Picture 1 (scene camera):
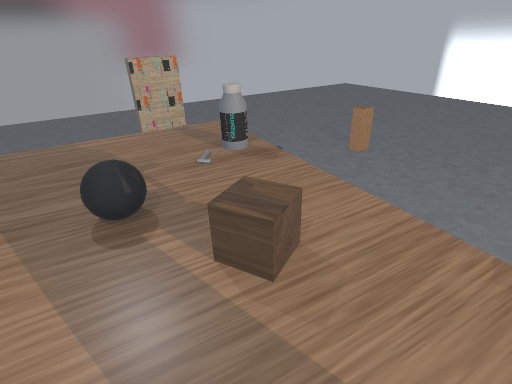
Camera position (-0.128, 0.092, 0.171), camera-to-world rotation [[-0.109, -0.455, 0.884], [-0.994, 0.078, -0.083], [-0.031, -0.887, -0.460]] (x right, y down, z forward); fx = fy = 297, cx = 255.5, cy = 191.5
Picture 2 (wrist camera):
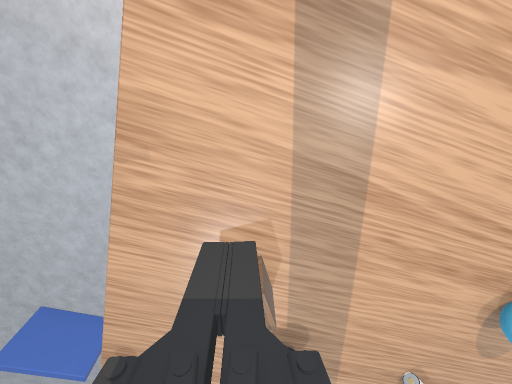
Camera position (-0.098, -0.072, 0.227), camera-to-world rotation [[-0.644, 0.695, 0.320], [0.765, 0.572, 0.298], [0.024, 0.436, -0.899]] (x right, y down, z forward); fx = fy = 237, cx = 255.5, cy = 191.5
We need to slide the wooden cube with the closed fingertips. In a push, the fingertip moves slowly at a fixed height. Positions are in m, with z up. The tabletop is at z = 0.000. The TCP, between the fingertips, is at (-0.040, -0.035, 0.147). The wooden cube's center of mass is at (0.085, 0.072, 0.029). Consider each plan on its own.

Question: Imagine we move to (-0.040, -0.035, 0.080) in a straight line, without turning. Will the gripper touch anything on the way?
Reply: No.

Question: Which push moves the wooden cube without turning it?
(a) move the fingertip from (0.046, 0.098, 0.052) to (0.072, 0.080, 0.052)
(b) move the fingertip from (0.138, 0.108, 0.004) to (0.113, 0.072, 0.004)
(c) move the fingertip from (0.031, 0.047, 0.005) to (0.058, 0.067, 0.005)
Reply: (a)
